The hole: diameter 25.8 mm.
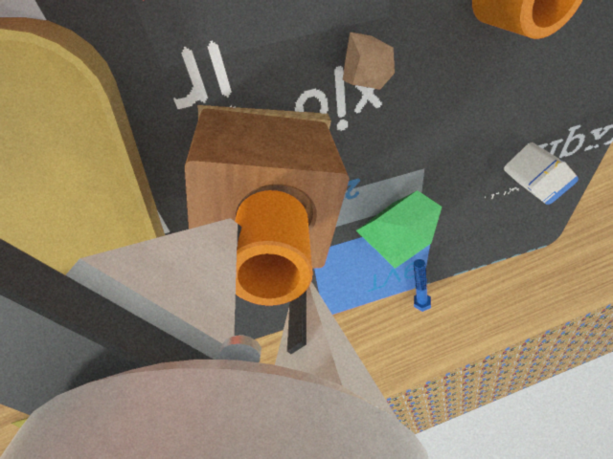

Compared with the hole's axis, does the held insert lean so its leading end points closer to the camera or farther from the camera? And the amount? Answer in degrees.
5° farther
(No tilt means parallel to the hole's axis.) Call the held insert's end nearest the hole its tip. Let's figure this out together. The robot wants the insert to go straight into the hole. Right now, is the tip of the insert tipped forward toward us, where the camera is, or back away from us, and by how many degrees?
Back away from us, 5 degrees.
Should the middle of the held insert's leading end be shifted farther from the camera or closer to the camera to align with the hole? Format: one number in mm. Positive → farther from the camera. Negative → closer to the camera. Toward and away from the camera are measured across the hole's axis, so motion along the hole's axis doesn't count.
0.6
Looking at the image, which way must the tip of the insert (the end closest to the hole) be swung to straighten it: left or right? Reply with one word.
left
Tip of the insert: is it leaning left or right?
Right.
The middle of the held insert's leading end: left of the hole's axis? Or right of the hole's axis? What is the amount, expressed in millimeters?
1.6 mm left
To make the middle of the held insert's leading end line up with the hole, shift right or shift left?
Right
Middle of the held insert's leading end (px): (272, 221)
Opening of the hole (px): (276, 218)
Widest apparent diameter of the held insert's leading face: 72 px
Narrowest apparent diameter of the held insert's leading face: 58 px
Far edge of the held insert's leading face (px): (274, 249)
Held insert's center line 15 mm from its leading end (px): (270, 249)
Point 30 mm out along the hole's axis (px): (282, 284)
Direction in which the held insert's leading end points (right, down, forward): [-0.05, -0.59, 0.81]
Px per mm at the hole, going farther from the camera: 2.3
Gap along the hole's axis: 2.5 mm
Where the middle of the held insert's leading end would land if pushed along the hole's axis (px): (271, 217)
